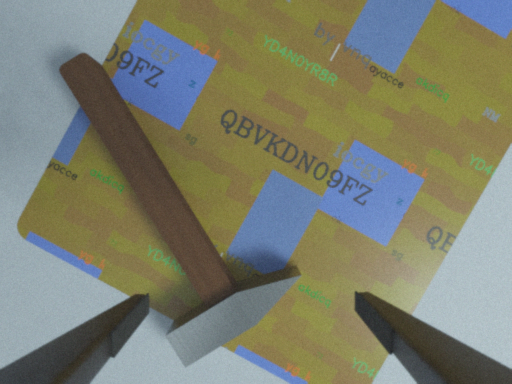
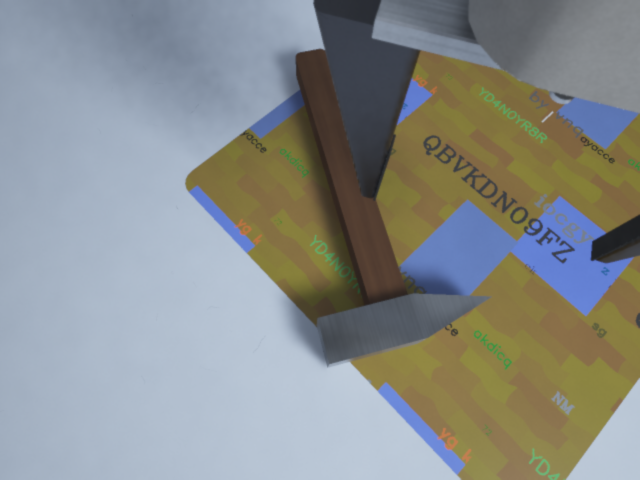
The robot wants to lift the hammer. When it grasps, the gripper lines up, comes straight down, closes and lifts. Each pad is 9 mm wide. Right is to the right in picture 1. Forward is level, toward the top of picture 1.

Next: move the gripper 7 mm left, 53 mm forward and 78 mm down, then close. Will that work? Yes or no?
No

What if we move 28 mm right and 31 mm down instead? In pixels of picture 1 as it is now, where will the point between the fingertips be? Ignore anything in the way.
(304, 280)

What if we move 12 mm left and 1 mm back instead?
(224, 304)
